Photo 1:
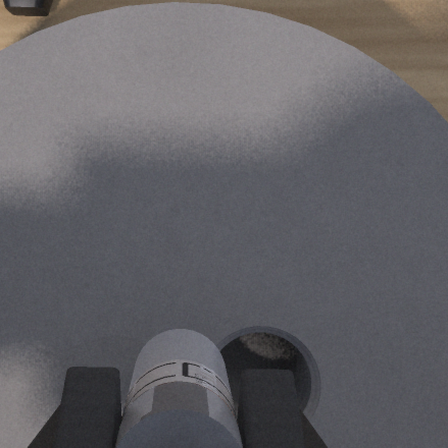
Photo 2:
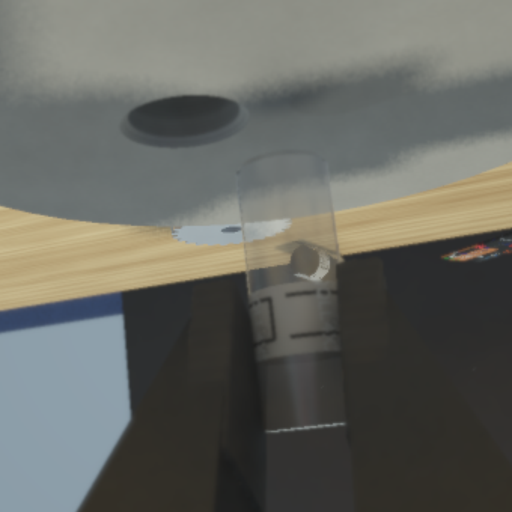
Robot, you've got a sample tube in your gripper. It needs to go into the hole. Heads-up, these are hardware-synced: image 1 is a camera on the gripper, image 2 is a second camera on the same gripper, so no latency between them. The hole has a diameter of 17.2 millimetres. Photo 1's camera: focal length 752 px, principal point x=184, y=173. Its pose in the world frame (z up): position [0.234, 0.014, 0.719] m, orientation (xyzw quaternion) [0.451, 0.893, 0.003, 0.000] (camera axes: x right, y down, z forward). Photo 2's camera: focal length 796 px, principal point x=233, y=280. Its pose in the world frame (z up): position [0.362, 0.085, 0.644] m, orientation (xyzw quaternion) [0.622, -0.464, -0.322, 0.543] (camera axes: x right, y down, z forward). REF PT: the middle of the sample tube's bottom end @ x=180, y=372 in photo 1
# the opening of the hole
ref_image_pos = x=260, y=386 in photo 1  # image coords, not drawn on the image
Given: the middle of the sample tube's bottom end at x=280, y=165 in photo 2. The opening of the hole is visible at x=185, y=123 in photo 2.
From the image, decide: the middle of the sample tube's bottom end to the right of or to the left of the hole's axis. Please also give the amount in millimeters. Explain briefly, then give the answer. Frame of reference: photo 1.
Tip at x=180, y=372, hole at x=260, y=386
Gap along the axis ≈ 7.9 mm
Pushed straight in, it lands at x=180, y=359
Its miss has a component of 74.3 px to the left
Scale that way ≈ 6.09 px/mm
Offset = 74.3 / 6.09 = 12.2 mm
Final answer: 12.2 mm left
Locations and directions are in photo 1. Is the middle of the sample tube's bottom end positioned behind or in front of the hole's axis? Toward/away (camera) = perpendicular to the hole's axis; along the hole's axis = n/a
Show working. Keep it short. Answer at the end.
Photo 1: tip at x=180, y=372, hole at x=260, y=386
Photo 2: tip at x=280, y=165, hole at x=185, y=123
Let g be the gap along the axis, d the offset away from photo 1's camera, and s the offset to the right in photo 1
s ≈ -12.2 mm
In photo 1 it looks -5.9 mm out along the axis: 0.29 g + 0.94 d + 0.15 s = -5.9
In photo 2 it looks 7.5 mm out along the axis: 0.92 g - 0.35 d + 0.18 s = 7.5
Solving: g = 8.0 mm, d = -6.8 mm
Final answer: In front
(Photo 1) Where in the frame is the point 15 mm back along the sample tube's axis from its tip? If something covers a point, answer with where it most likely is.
x=179, y=403
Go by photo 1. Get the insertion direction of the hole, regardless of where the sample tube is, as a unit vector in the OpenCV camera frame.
[0.00, 0.00, 1.00]
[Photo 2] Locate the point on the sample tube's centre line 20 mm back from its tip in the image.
x=296, y=293
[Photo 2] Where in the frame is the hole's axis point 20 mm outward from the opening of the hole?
x=197, y=249
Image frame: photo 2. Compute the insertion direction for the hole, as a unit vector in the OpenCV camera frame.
[-0.10, -0.97, 0.20]
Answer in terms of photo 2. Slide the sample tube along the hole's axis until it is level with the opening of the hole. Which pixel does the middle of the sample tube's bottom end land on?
x=275, y=116
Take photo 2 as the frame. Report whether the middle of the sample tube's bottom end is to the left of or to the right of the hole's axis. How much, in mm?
13.8 mm right
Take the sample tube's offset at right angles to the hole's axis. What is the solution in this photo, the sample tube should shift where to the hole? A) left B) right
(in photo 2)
A
